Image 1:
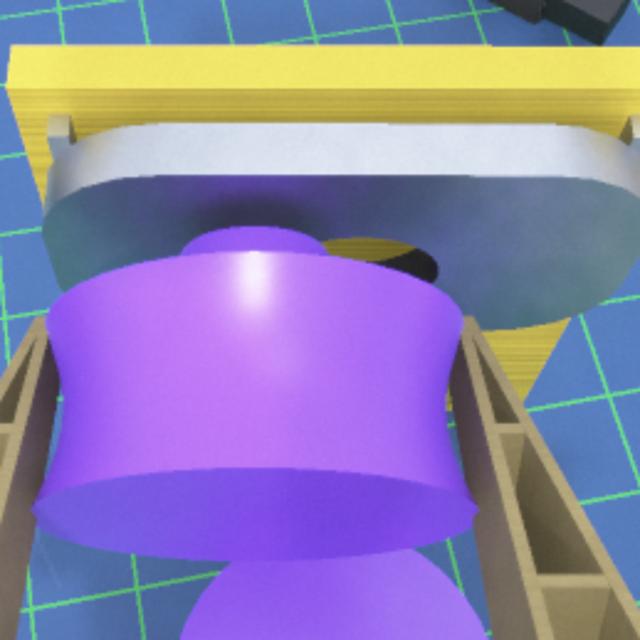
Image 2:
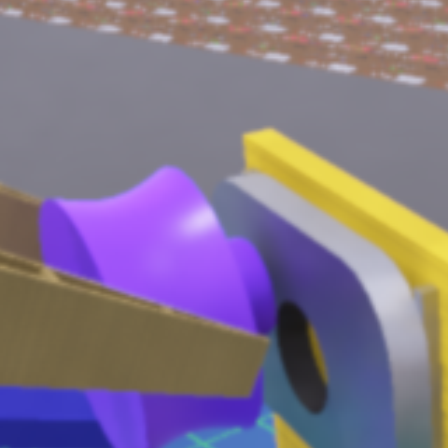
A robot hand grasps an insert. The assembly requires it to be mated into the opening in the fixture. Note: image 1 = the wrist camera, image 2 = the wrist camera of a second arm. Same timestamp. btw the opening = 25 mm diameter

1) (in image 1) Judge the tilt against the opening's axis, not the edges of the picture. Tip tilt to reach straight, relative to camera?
3° away from the camera.

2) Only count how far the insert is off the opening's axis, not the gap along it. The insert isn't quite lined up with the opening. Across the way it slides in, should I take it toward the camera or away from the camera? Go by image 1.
away

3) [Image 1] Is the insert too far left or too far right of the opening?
left

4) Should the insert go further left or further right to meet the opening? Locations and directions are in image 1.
right
